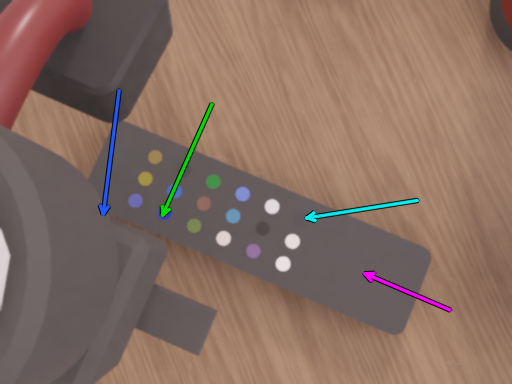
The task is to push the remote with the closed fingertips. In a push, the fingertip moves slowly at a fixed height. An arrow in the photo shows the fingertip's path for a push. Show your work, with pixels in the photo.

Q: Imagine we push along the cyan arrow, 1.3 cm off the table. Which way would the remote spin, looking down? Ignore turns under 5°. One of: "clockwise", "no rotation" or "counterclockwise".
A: Center of mass: (255, 226)
Path: (417, 200) to (306, 218)
The line of the push goes through the center of mass.
The fingertip meets that side 58° from head-on, so it slides along it, and the force ends up left of the center of mass.
That turns it clockwise.
Answer: clockwise
